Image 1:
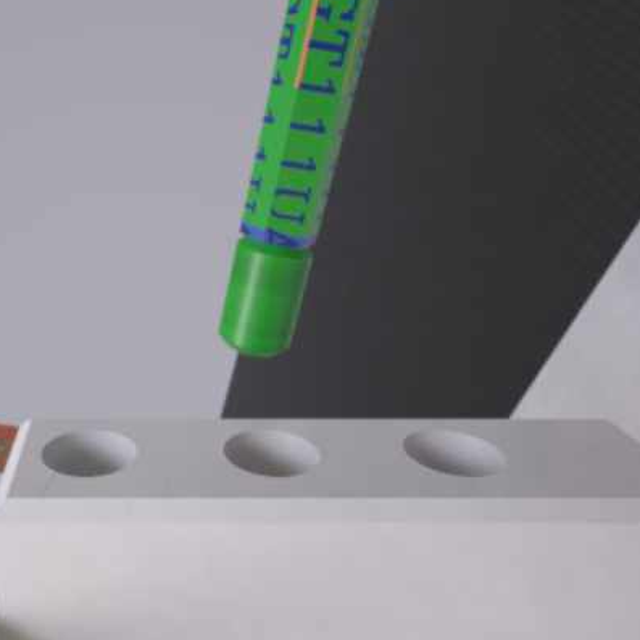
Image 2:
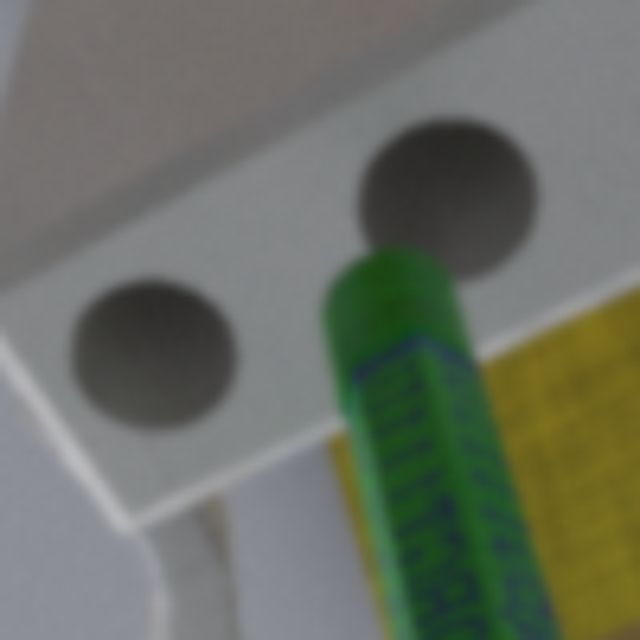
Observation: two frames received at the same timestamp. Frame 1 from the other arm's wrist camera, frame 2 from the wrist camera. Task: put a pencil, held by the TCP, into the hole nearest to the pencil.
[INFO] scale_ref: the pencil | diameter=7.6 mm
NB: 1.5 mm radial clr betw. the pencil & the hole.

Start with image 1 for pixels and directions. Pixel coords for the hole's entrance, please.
(271, 452)

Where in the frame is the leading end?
(251, 345)

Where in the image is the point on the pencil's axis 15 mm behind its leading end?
(285, 203)

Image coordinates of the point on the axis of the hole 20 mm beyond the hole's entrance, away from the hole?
(286, 275)

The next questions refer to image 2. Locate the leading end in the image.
(387, 304)

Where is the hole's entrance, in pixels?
(447, 203)

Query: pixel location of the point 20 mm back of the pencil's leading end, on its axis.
(433, 480)

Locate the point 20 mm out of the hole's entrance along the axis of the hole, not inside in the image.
(441, 377)

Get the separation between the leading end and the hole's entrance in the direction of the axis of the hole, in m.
0.0120

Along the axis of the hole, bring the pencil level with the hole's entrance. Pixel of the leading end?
(393, 204)

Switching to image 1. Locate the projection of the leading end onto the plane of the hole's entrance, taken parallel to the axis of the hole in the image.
(244, 445)

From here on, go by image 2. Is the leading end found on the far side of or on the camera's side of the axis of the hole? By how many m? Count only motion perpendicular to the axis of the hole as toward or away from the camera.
0.0000 m

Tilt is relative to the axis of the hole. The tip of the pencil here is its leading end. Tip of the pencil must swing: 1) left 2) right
2

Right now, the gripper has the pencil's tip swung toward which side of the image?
Left

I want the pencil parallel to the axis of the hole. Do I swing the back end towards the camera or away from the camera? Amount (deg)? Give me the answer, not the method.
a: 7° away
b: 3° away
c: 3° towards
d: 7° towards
b

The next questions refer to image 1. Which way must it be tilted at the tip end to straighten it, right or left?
right

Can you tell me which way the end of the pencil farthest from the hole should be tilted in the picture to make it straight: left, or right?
Left
